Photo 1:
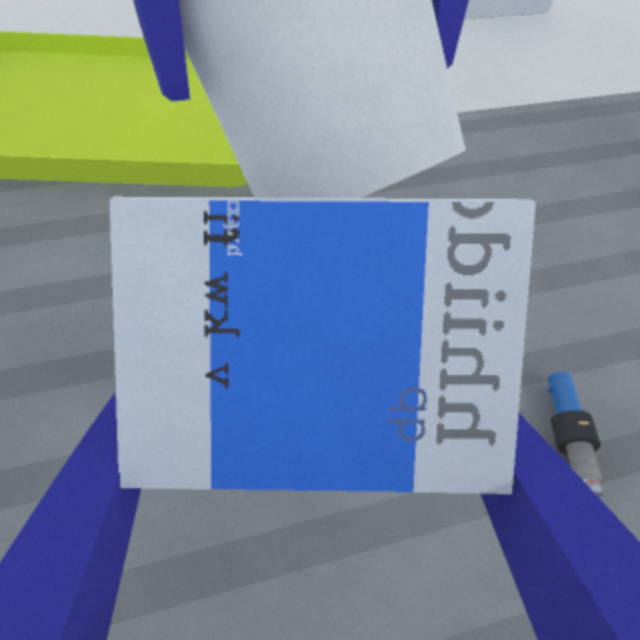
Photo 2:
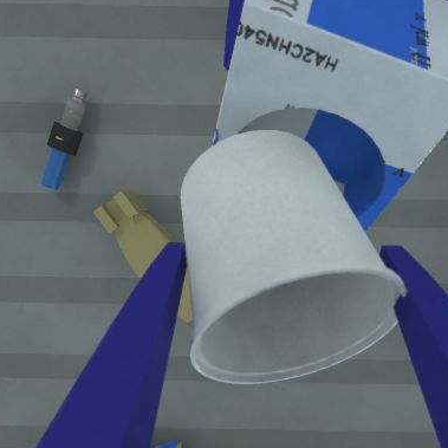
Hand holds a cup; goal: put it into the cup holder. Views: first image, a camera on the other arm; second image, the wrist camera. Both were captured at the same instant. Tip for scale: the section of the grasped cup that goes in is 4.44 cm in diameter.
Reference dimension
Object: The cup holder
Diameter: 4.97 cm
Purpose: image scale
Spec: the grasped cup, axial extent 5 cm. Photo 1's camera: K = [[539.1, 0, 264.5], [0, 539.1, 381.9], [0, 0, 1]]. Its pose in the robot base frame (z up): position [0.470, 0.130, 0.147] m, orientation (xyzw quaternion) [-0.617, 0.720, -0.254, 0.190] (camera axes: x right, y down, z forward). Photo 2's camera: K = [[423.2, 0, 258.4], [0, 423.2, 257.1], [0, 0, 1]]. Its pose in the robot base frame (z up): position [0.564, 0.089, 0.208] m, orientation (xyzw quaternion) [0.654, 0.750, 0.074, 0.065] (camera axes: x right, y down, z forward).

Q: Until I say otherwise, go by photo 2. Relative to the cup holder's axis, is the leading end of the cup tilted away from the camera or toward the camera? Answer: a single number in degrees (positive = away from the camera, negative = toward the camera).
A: 5
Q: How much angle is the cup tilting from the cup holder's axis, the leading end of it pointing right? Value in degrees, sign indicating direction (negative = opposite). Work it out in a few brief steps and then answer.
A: Leading end at (253, 191)
50 mm back along its center line: (301, 335)
If it were straight, that would be at (212, 339)
The difference has a component of 85.9 px right
At about 4.19 px/mm, that's 85.9 / 4.19 = 20.5 mm
Its back end leans asin(20.5 / 50) = 24° that way, so its leading end points left
Final answer: -24
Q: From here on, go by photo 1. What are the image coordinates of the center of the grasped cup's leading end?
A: (363, 193)
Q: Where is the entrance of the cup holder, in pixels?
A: (301, 234)
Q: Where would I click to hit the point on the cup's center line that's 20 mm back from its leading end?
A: (331, 102)
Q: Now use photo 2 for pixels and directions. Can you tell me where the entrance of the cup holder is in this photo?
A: (303, 176)
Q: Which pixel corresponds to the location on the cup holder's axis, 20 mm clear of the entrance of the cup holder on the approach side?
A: (294, 224)
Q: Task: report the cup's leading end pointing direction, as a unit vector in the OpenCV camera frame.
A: [-0.23, -0.78, 0.58]
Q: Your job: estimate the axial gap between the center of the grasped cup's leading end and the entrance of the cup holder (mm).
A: 9.4
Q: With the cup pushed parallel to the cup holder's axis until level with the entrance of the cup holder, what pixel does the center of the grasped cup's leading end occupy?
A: (259, 170)
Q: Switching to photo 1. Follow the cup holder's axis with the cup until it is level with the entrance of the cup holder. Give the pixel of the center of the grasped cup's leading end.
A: (361, 236)
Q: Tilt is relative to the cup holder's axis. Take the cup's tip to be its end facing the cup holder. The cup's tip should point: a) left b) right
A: a
